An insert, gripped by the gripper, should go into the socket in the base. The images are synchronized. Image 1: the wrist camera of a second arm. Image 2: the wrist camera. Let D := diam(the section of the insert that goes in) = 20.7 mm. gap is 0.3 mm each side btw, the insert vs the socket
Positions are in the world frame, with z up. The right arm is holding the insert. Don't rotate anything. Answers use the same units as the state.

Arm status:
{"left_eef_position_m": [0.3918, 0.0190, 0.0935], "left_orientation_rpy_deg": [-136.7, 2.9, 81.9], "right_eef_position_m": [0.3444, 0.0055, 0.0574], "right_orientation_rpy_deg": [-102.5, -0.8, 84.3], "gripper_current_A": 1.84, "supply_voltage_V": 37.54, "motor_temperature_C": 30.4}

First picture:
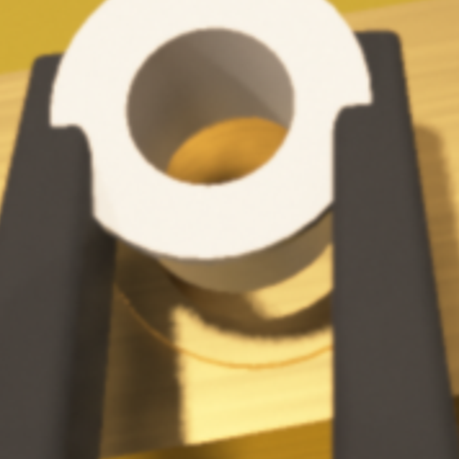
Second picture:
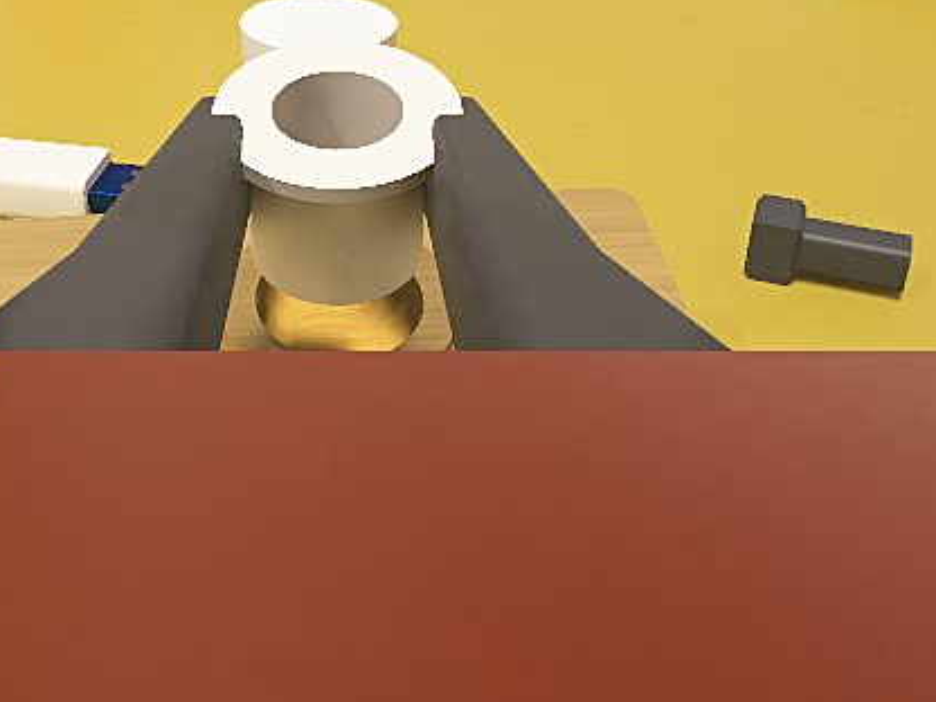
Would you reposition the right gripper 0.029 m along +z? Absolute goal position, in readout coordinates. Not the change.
[0.3444, 0.0055, 0.0864]
